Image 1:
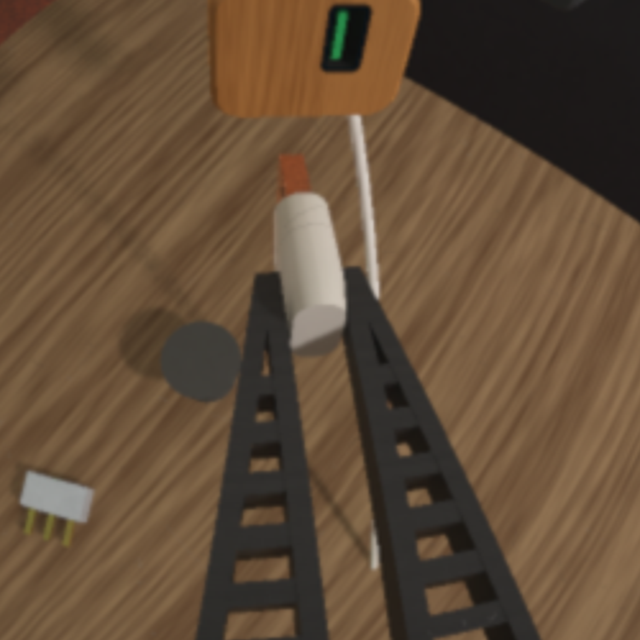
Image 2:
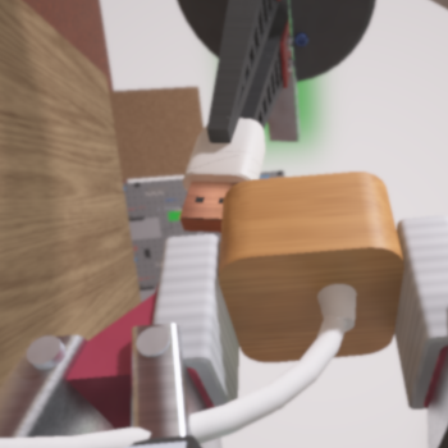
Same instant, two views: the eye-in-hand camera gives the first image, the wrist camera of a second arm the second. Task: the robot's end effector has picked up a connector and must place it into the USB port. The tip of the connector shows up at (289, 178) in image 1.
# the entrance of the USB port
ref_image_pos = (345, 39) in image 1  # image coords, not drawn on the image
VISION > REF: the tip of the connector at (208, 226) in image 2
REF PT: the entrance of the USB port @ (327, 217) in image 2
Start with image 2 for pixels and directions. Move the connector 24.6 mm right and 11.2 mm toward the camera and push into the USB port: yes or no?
No. Tilt the connector's back end 9 degrees left, pivoting on its leading end. Then make that move, and guide it straight in.
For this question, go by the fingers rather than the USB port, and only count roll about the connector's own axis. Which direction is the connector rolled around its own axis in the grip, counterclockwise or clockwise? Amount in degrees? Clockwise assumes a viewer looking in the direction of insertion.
0 degrees
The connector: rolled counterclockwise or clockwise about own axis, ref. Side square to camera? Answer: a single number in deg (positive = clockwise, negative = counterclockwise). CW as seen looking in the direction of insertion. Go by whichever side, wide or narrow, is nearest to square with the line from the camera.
22
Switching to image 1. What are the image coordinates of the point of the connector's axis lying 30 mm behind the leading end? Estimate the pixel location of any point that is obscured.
(314, 313)
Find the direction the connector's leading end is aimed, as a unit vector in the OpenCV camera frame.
[-0.06, -0.74, 0.67]
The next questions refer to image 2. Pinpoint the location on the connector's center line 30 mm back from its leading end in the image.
(232, 139)
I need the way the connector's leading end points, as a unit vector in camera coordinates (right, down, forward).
[-0.08, 0.80, -0.59]
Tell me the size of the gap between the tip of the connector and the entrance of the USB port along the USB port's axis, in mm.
8.5 mm
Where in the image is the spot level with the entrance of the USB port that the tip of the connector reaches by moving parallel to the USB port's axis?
(205, 255)
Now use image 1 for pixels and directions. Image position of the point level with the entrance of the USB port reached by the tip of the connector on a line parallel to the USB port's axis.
(284, 143)
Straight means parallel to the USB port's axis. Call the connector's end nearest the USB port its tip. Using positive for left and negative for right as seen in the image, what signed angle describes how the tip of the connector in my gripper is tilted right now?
3°
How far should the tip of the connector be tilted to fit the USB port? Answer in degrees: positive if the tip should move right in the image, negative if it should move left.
+3°
